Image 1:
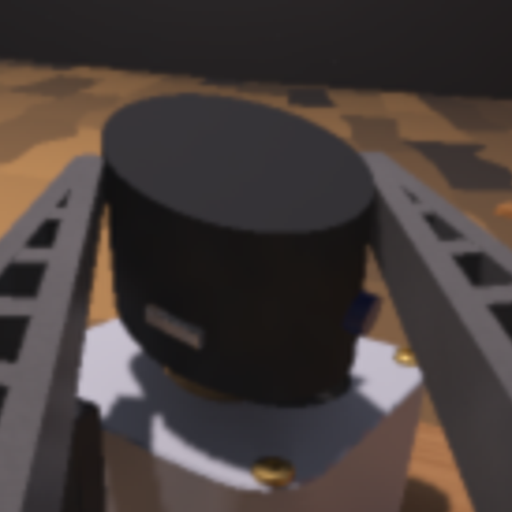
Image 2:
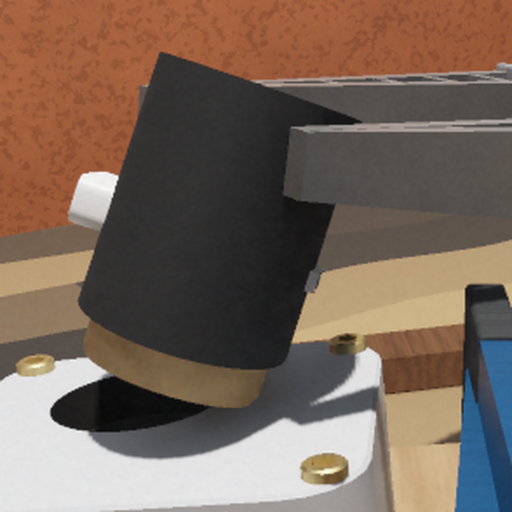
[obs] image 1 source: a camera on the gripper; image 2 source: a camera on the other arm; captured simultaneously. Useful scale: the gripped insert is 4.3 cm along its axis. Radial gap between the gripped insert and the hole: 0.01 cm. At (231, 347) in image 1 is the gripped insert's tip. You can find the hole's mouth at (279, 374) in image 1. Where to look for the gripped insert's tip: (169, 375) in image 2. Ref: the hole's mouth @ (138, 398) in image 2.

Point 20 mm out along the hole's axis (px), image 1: (291, 273)
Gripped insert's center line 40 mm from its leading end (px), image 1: (231, 173)
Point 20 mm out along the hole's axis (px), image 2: (119, 271)
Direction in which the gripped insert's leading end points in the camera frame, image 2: [-0.32, 0.94, 0.15]
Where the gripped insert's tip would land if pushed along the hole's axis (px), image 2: (174, 411)
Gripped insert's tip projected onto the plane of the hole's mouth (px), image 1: (228, 375)
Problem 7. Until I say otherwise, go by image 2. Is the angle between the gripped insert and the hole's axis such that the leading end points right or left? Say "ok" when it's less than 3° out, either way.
Left
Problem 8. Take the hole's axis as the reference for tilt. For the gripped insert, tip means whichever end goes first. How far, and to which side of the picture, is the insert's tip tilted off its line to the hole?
25.2° to the left
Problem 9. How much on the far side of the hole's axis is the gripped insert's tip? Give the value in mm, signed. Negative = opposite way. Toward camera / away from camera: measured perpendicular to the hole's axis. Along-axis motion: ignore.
-8
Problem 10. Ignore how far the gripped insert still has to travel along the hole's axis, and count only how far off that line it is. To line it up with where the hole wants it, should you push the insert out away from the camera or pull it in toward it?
Push out
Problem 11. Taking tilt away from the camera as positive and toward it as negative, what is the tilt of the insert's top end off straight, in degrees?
+4.0°
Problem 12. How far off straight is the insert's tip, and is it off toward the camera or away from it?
4.0°, toward the camera
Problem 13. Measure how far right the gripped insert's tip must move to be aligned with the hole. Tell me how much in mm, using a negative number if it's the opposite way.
-5
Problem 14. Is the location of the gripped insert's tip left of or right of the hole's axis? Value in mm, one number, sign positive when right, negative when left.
+5
